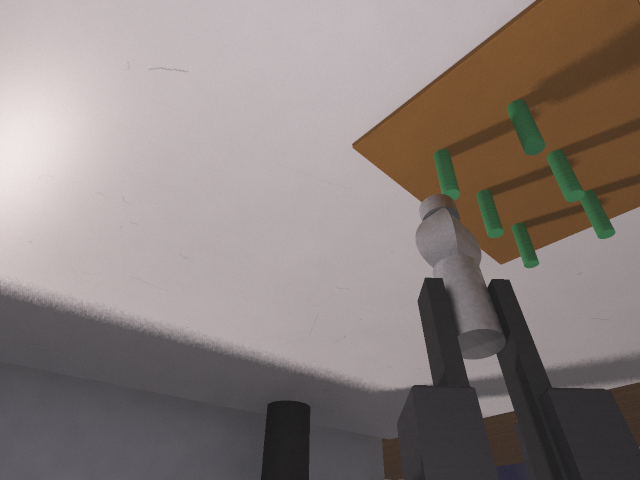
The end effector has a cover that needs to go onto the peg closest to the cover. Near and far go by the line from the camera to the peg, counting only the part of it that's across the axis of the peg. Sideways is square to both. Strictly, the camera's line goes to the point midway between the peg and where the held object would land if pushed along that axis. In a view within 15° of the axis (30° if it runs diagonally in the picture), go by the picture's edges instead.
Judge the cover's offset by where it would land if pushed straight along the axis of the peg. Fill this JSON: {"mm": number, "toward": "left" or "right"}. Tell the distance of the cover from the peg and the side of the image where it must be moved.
{"mm": 6.9, "toward": "right"}

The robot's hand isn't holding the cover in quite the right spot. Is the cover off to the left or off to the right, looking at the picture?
It's off to the left.

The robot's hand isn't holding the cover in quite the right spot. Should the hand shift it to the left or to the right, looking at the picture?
It should shift it to the right.

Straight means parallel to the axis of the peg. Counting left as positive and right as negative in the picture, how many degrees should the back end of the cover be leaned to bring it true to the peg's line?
3°

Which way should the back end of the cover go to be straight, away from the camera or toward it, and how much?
Away from the camera, 11 degrees.

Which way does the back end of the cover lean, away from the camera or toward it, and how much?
Toward the camera, 11 degrees.

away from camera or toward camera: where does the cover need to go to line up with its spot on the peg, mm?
away from camera, 5.8 mm
